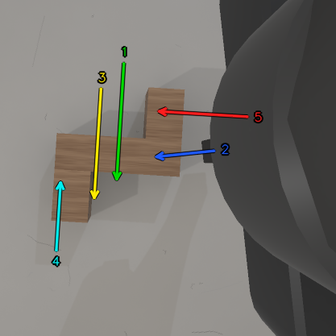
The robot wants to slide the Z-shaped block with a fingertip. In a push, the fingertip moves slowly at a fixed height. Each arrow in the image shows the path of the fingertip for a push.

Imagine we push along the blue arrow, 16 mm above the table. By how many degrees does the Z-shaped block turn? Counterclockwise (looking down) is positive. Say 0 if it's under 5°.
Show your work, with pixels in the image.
The push goes from [214, 150] to [156, 156].
In the image, it goes mostly left.
The center of mass is at [118, 155].
The push's line passes through the center of mass.
Pushing left, through the center of mass, slides it with almost no turn.
Answer: 0
